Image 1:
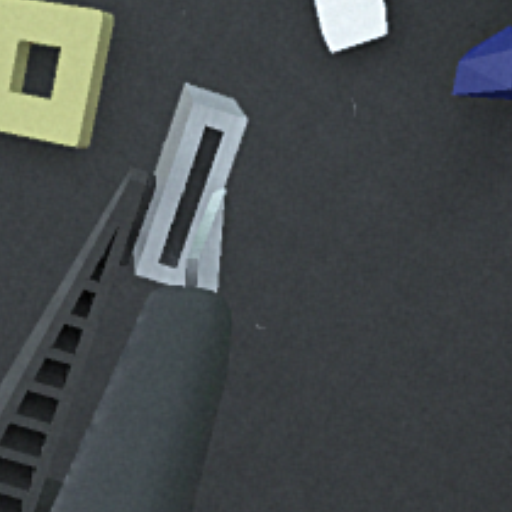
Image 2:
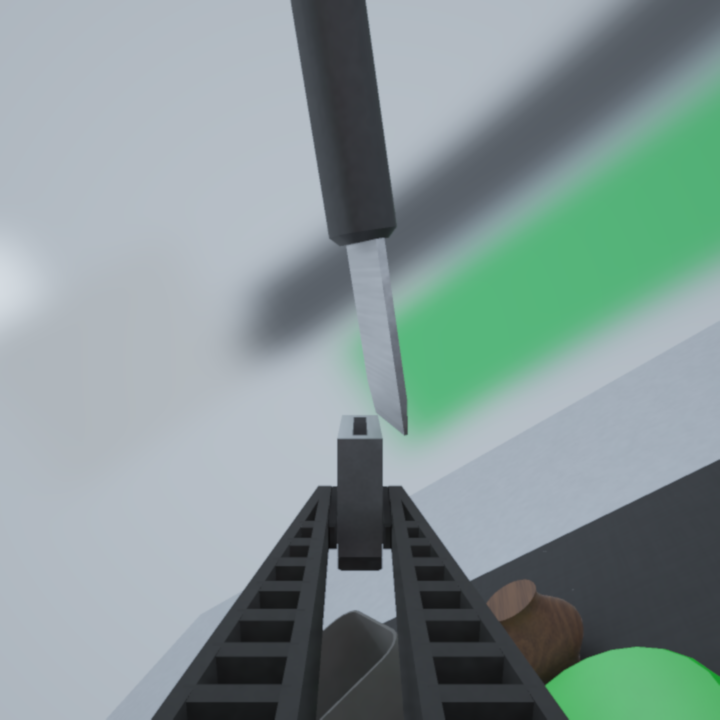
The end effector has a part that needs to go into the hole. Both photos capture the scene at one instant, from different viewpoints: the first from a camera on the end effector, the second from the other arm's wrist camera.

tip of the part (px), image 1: (218, 245)
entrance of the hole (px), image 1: (190, 198)
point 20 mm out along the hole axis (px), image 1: (198, 225)
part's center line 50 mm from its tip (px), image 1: (177, 362)
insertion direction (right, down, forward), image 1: [-0.01, -0.28, 0.96]
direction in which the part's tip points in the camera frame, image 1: [0.18, -0.35, 0.92]
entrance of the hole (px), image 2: (360, 425)
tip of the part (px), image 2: (390, 422)
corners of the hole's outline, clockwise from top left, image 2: (353, 416), (366, 416), (367, 435), (352, 435)
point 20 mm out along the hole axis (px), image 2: (360, 341)
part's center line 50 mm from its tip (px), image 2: (356, 195)
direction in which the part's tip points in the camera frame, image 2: [0.15, 0.97, 0.19]
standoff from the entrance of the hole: 2 mm
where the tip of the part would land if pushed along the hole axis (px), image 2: (390, 430)
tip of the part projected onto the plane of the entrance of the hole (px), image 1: (217, 243)
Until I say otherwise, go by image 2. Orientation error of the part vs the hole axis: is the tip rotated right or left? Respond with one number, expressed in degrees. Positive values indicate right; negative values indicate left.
9
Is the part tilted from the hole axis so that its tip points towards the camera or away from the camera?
away
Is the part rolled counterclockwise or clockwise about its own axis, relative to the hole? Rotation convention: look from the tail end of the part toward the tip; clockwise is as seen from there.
counterclockwise
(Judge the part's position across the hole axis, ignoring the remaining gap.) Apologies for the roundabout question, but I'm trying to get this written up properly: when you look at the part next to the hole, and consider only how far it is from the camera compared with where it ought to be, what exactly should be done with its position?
Move it farther from the camera
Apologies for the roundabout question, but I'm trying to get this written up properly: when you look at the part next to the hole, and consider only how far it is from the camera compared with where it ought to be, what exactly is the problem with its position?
It's too close to the camera
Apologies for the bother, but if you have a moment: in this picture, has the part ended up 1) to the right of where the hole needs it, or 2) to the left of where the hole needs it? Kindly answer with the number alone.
1
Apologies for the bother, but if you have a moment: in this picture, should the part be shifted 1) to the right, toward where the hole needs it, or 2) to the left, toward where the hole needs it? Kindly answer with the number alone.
2
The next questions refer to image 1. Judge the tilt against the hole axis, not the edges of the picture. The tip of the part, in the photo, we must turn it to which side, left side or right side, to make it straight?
left
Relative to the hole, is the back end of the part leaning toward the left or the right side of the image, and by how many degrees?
Toward the left side, 11 degrees
